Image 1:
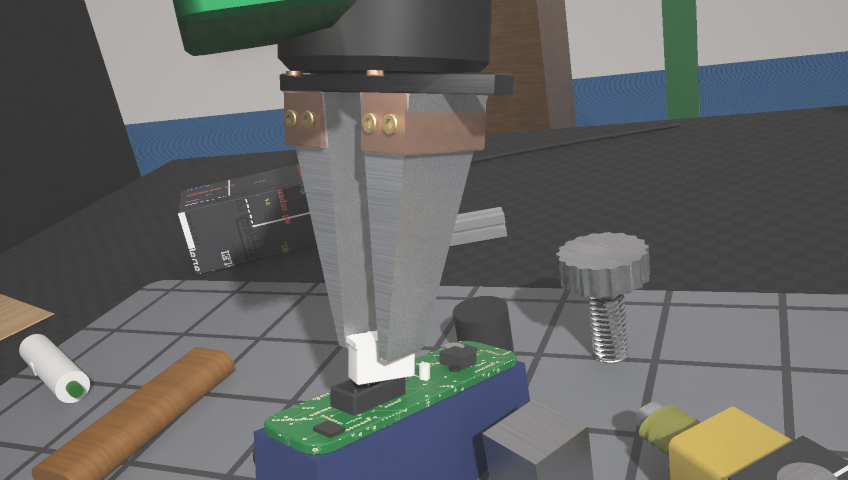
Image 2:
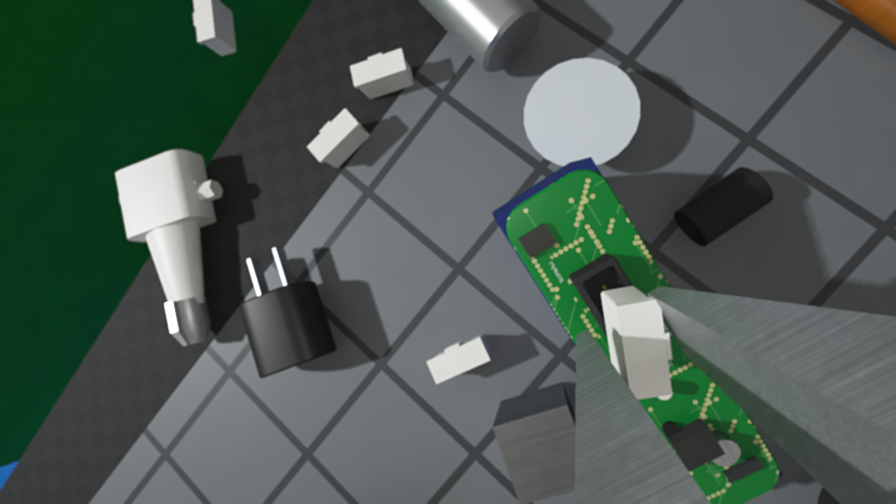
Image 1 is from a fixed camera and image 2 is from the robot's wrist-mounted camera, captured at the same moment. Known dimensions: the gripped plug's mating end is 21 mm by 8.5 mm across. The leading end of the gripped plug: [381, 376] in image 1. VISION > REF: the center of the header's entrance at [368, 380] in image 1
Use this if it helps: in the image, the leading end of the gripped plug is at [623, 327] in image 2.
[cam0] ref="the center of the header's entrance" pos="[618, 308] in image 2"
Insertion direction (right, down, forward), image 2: [0.08, -0.16, 0.98]

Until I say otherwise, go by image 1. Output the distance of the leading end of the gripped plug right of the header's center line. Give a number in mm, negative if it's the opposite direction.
4.4
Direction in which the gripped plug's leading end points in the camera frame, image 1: [-0.02, 0.98, 0.18]

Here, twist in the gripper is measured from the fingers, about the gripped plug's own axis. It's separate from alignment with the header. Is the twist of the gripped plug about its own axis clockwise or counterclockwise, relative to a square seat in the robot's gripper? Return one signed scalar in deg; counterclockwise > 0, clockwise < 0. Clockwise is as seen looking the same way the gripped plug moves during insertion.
-23

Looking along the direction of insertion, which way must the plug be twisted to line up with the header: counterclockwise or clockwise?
counterclockwise

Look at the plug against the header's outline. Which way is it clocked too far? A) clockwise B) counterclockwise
A
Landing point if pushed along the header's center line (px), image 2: [622, 327]
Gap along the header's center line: 0.5 mm
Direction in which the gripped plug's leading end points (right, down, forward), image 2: [0.07, -0.18, 0.98]
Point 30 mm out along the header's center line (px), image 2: [670, 356]
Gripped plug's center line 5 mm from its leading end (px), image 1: [381, 362]
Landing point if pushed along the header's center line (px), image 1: [381, 377]
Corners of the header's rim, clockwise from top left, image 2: [580, 282], [613, 264], [656, 334], [624, 352]
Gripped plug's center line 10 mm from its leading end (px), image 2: [637, 343]
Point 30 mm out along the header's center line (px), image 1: [366, 293]

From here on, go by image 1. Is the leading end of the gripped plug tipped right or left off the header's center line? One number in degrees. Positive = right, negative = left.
-1
